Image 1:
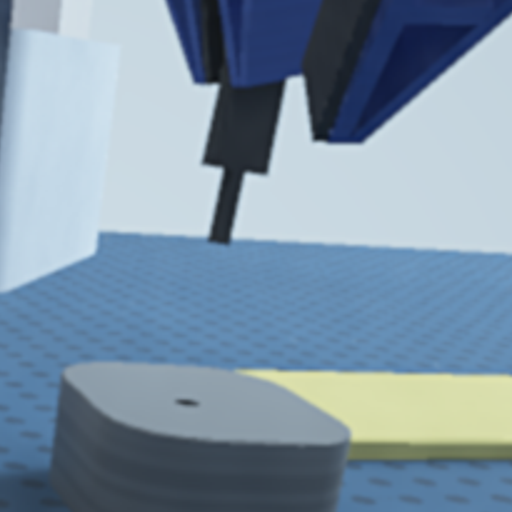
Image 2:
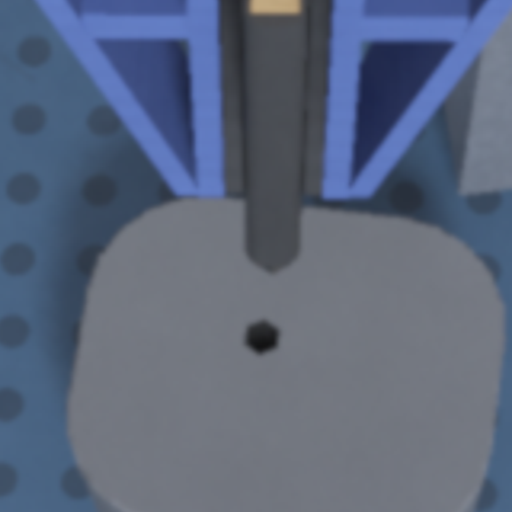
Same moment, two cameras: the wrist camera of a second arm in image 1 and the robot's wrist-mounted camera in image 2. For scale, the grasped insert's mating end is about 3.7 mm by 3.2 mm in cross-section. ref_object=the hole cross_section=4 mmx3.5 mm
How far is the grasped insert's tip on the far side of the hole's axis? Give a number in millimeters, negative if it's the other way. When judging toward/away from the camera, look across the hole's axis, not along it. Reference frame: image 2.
-2.2
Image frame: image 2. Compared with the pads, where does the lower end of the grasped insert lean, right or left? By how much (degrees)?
0°
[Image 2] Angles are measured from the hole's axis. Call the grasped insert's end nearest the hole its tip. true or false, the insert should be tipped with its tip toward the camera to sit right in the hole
true
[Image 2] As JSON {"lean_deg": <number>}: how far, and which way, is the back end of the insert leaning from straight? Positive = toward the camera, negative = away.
{"lean_deg": 5}
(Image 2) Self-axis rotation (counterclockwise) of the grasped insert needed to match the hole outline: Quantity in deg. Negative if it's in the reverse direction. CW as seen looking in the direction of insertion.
-7
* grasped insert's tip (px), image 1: [218, 243]
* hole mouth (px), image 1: [187, 402]
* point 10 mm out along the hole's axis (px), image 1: [197, 334]
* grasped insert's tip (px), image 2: [272, 255]
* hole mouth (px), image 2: [262, 337]
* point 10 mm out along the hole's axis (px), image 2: [258, 294]
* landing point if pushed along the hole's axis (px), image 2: [279, 355]
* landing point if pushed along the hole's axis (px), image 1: [194, 399]
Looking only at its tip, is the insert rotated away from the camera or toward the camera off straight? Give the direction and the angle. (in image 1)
Toward the camera, 4°
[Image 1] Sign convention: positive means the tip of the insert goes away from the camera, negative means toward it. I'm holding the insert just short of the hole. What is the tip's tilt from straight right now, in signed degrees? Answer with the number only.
-4
